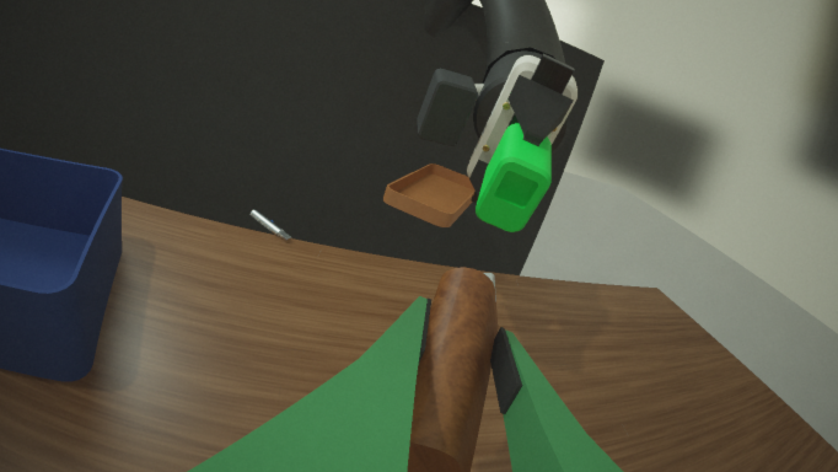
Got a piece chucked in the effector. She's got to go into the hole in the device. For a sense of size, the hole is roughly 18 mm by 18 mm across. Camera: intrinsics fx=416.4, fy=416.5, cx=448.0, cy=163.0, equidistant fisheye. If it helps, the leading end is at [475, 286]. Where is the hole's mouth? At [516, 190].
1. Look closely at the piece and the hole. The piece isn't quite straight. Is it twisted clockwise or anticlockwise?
anticlockwise

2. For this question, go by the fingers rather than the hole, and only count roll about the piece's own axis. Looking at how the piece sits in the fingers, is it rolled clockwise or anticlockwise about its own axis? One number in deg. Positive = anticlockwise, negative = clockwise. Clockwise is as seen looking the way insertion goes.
+28

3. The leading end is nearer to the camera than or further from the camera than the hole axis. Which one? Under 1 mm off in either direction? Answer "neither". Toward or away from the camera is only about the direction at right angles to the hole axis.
further

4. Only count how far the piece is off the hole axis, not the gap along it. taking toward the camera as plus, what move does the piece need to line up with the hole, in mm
+2.4 mm

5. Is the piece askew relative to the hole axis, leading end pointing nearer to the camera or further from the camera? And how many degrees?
0°

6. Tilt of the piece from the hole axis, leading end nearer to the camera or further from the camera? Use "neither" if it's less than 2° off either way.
neither

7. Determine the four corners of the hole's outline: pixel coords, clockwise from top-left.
[507, 169], [539, 183], [524, 209], [493, 196]

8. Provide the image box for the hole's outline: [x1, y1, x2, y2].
[493, 169, 539, 209]

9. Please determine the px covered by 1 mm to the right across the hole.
2.0

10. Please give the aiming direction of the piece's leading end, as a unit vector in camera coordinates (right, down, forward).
[0.21, -0.49, 0.85]

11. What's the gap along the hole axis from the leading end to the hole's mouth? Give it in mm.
67.5 mm

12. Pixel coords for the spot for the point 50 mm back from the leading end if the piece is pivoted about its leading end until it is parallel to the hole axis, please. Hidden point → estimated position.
[447, 399]

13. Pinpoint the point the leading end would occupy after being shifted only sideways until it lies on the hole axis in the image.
[501, 286]

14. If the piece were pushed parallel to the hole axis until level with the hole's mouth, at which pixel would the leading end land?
[496, 190]
